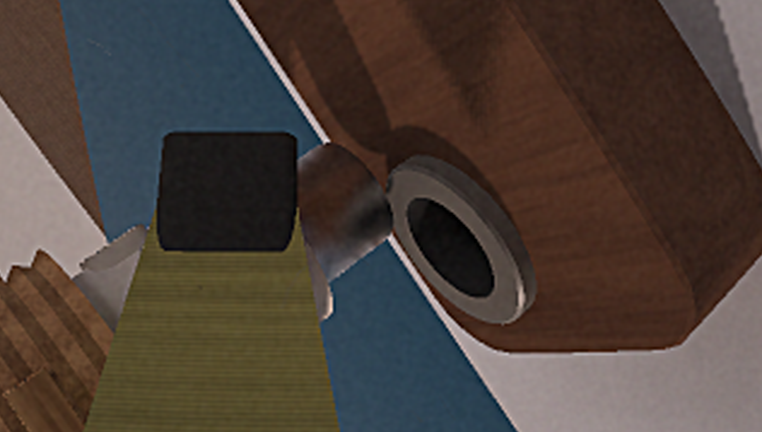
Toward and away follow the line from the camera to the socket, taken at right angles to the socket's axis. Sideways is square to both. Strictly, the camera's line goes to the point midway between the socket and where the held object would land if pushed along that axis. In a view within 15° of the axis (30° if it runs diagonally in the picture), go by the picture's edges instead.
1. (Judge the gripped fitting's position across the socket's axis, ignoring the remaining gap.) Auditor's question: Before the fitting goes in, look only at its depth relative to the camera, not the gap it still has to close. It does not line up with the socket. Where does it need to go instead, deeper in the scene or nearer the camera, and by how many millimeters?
Nearer the camera, 5 mm

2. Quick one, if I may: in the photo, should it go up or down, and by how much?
Down, 12 mm
